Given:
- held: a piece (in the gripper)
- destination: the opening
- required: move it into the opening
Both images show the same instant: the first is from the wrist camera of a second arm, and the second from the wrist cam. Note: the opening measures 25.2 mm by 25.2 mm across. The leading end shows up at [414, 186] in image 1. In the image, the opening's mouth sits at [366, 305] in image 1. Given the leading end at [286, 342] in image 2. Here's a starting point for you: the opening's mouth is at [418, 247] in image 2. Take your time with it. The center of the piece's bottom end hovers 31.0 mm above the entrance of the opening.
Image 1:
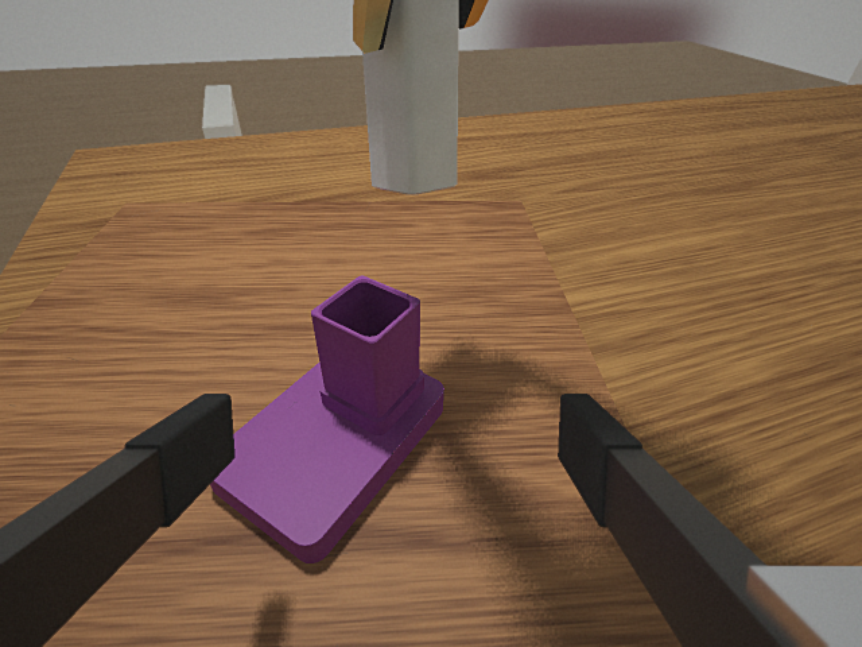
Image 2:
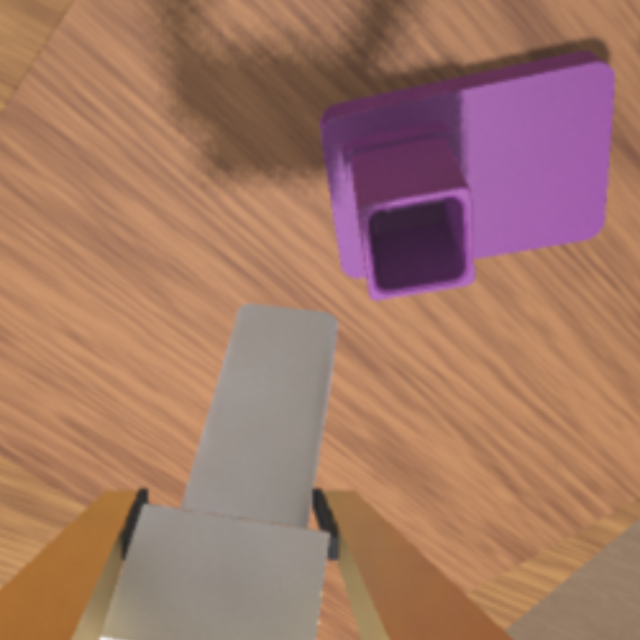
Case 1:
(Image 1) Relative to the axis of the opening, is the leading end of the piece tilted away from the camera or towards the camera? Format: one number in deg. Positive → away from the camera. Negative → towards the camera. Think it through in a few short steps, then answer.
If it were straight, the piece would be seen about 66° from end-on
It's seen about 79° from end-on
Its back end leans 79 - 66 = 13° away from the camera, so its leading end points towards the camera
Final answer: -13

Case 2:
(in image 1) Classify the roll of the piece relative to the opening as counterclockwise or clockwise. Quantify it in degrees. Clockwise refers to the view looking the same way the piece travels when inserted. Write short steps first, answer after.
Across its leading end, its midline runs from [390, 191] to [436, 182]
Matched to the opening, that would run from [395, 192] to [431, 181]
So it's rolled about 13° clockwise
Final answer: 13 deg clockwise

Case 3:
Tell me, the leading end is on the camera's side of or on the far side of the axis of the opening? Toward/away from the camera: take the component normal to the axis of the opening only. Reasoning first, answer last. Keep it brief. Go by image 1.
Image 1: leading end at [414, 186], opening at [366, 305]
Image 2: leading end at [286, 342], opening at [418, 247]
Let g be the gap along the axis, d the offset away from image 1's camera, and s the offset to the right in image 1
s ≈ 19.4 mm
In image 1 it looks 43.4 mm out along the axis: 0.79 g + 0.61 d - 0.04 s = 43.4
In image 2 it looks -37.5 mm across the axis (right is positive): -0.88 d - 0.47 s = -37.5
Solving: g = 31.0 mm, d = 32.3 mm
Final answer: far side

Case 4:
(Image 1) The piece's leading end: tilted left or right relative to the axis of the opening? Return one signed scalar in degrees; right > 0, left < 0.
1
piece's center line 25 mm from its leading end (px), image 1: [412, 114]
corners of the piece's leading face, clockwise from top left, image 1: [370, 187], [416, 178], [458, 186], [412, 195]
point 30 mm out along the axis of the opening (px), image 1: [360, 232]
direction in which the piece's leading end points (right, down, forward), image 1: [0.01, 0.89, 0.45]
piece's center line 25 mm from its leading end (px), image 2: [270, 415]
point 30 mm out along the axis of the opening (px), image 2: [433, 301]
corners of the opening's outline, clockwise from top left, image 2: [366, 213], [463, 195], [467, 279], [376, 294]
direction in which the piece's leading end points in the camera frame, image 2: [0.20, -0.74, 0.64]
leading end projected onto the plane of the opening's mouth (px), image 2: [287, 284]
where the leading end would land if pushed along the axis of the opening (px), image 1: [414, 256]

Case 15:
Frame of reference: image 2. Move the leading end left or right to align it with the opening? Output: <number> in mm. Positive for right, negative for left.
37.3
